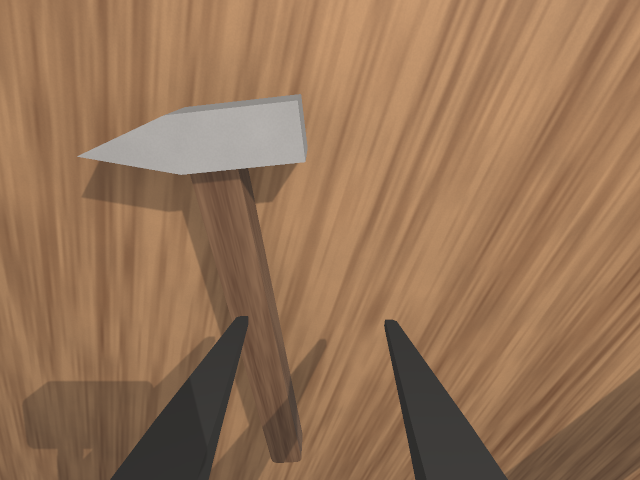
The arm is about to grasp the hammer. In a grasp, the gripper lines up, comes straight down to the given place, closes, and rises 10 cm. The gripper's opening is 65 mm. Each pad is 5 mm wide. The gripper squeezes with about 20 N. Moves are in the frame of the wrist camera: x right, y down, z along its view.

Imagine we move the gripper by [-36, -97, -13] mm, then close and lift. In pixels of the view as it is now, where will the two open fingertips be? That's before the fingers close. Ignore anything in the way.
[160, 105] and [308, 109]

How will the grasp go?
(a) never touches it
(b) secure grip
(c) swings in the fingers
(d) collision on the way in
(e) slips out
e
